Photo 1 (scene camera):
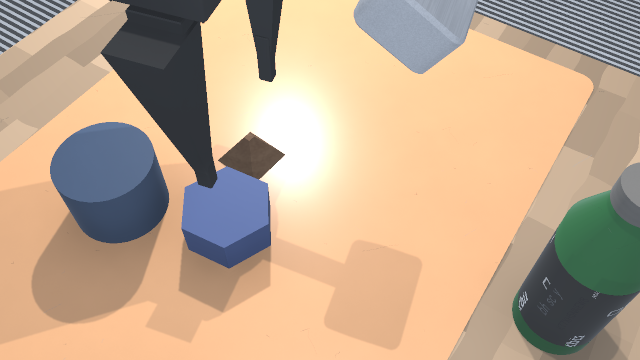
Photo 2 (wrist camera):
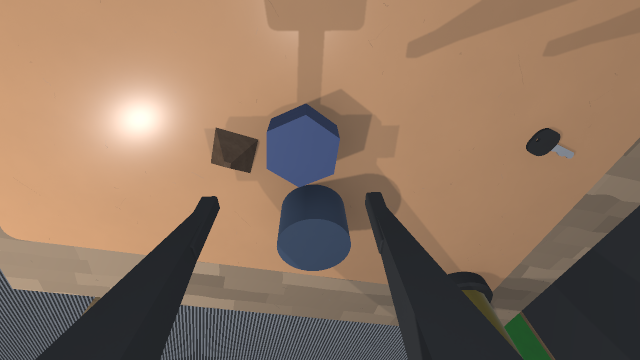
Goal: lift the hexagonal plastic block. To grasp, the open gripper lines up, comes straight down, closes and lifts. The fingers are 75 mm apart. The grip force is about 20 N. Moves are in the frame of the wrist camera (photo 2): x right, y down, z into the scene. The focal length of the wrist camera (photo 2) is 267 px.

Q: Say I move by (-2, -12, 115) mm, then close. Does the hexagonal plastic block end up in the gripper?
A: No.

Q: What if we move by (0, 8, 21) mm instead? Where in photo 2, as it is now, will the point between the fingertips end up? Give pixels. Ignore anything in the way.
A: (296, 211)

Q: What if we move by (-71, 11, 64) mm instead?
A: (207, 208)

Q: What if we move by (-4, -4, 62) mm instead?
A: (295, 189)

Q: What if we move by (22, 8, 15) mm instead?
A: (333, 211)

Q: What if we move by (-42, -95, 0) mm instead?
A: (210, 16)

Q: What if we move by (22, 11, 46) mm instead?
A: (330, 210)

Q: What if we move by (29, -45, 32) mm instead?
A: (342, 126)

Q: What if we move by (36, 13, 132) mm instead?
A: (342, 202)
